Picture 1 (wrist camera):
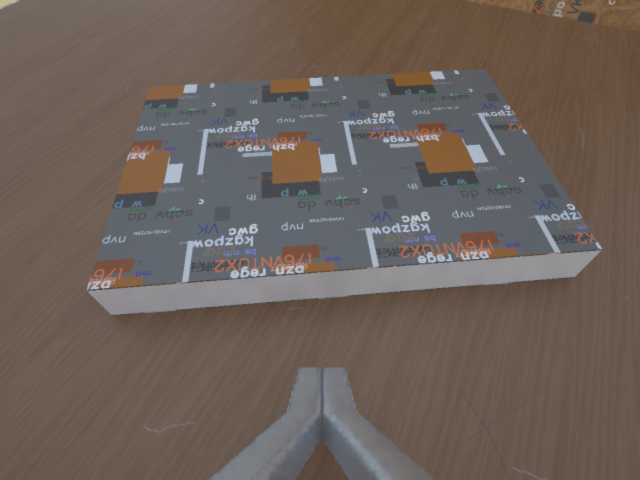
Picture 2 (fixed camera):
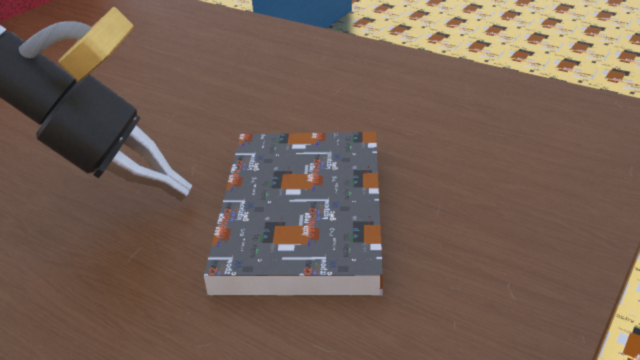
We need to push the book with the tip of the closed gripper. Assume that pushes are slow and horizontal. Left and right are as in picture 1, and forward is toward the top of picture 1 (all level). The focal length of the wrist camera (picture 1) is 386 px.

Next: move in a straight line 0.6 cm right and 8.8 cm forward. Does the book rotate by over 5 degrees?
No

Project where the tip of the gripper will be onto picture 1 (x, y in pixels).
[333, 201]

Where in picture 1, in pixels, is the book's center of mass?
[333, 169]

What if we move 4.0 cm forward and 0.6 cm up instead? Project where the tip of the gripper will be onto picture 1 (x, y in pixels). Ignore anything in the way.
[321, 277]
